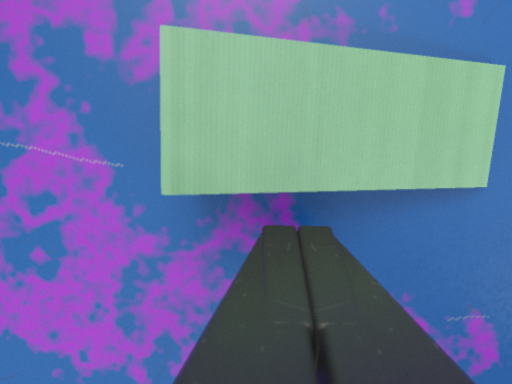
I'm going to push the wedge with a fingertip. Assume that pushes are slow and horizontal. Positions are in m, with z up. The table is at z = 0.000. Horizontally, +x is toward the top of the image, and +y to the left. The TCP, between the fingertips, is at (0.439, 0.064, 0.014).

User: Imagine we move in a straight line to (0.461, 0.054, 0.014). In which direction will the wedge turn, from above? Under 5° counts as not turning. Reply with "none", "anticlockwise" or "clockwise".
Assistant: anticlockwise
